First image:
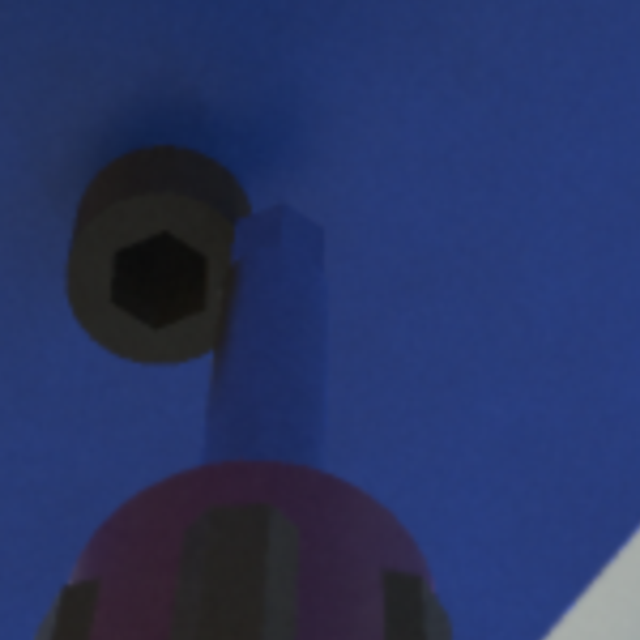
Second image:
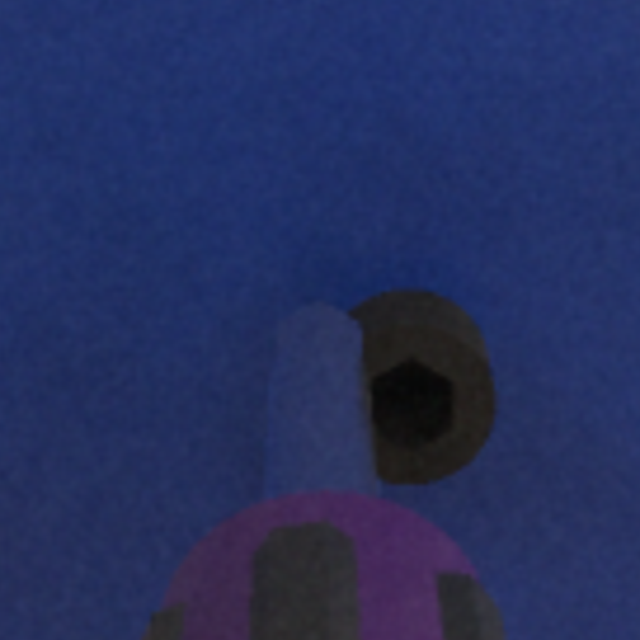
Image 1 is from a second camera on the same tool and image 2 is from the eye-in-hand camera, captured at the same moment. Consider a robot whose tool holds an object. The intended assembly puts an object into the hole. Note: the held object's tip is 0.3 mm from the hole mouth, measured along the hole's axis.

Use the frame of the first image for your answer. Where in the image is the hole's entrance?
(160, 280)

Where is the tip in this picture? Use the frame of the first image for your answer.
(278, 246)

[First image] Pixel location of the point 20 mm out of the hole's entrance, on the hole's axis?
(151, 390)

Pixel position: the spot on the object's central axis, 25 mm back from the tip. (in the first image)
(269, 380)

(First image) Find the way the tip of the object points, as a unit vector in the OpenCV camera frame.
[-0.07, -0.32, 0.94]

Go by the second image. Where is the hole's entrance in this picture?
(410, 406)

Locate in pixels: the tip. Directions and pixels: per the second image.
(318, 342)

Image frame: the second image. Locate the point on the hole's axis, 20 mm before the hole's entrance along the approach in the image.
(416, 487)

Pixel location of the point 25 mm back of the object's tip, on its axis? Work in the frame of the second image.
(320, 451)

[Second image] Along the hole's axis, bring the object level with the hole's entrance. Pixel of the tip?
(318, 341)

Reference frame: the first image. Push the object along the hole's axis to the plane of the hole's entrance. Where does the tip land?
(278, 244)

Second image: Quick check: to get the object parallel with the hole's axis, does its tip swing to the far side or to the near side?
far side

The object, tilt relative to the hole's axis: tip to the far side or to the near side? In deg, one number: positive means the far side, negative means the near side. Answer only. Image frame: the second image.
-2

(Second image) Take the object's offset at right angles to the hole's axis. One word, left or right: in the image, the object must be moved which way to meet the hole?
right

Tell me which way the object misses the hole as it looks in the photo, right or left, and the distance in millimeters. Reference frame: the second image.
Left, 8.2 millimeters

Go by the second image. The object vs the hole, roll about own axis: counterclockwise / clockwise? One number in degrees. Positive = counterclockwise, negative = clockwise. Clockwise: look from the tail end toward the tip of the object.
0

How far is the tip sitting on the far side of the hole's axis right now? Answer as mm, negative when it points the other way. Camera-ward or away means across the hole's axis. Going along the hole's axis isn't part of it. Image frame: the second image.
-6.5

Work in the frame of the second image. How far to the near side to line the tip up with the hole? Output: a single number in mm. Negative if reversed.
-6.5

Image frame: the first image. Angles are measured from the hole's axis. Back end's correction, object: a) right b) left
a

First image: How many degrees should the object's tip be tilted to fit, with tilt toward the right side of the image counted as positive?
-3°
